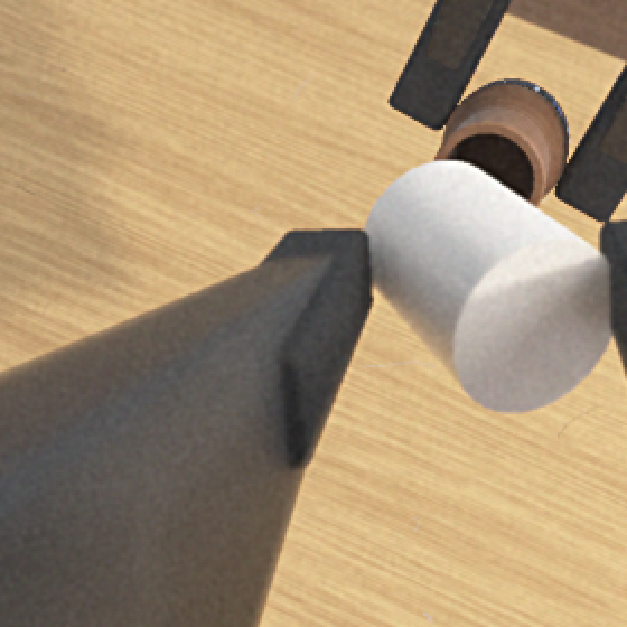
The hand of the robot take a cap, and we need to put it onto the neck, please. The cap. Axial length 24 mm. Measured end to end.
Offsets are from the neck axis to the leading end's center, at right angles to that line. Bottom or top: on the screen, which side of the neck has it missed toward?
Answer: bottom
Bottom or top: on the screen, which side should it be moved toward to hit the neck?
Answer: top
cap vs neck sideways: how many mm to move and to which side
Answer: 4.7 mm, right
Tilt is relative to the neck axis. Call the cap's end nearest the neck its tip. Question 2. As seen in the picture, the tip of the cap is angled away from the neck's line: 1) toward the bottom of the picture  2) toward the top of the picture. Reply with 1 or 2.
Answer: 2
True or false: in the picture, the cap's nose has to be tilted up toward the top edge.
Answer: False
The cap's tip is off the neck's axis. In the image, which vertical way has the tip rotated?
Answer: Up
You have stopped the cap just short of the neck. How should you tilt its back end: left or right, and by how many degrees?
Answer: Left, 34°
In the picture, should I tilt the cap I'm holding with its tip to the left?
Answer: No
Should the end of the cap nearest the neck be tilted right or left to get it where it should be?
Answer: right
